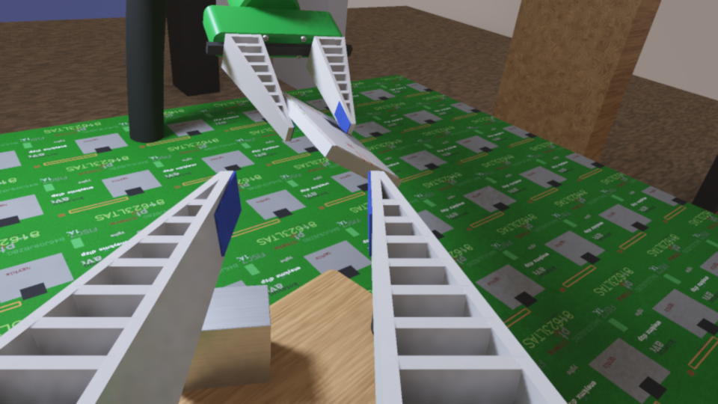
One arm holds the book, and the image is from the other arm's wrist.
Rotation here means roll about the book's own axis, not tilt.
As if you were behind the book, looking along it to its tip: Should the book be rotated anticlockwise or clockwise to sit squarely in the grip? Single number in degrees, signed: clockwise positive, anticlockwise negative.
+28

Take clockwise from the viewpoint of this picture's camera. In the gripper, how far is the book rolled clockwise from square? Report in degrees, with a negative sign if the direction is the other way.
+28

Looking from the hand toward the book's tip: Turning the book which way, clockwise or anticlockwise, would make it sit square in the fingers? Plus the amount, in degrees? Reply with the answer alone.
clockwise, 28°
